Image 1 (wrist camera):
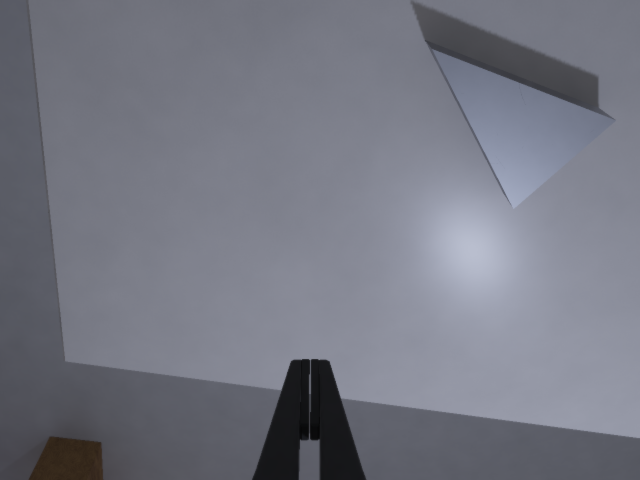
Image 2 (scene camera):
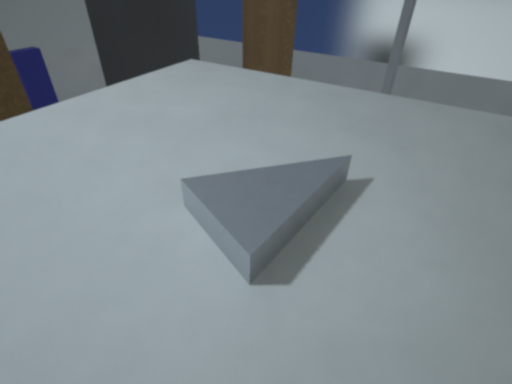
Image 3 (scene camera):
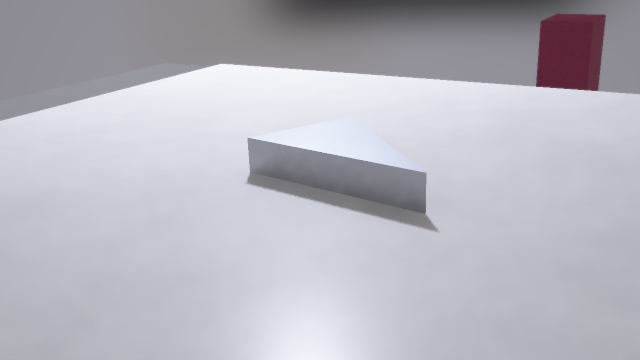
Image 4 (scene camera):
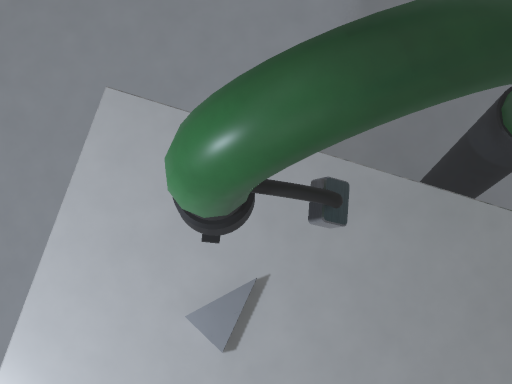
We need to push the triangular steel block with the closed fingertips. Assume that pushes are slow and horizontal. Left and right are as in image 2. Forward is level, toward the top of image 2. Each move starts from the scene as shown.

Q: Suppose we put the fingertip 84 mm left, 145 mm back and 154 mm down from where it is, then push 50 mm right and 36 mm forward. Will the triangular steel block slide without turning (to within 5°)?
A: Yes

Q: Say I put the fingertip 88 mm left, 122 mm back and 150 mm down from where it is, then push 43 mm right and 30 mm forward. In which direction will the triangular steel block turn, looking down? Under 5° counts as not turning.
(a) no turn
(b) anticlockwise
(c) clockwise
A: c

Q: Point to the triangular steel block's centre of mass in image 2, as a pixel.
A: [265, 203]

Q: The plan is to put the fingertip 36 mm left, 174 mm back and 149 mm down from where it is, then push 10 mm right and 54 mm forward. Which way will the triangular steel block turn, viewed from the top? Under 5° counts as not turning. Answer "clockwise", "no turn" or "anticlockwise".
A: no turn

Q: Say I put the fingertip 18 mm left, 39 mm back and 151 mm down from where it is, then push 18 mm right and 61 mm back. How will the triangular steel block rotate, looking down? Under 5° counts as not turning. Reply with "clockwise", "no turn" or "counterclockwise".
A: clockwise

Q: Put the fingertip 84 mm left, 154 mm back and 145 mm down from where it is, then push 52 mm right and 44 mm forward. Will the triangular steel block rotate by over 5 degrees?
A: No.

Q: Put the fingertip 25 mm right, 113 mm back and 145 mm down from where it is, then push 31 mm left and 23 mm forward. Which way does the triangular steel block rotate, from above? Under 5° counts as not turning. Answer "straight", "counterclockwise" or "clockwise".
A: counterclockwise

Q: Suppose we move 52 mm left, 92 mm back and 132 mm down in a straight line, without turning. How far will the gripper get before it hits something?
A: All the way

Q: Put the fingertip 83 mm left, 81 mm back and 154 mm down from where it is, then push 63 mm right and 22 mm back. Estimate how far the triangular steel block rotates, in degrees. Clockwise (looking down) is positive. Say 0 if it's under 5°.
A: -32

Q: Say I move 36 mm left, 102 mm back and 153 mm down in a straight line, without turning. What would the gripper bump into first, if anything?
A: The triangular steel block

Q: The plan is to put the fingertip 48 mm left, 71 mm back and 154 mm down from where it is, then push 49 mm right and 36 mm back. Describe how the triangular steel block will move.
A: It slides, and turns clockwise by about 30° (seen from above).
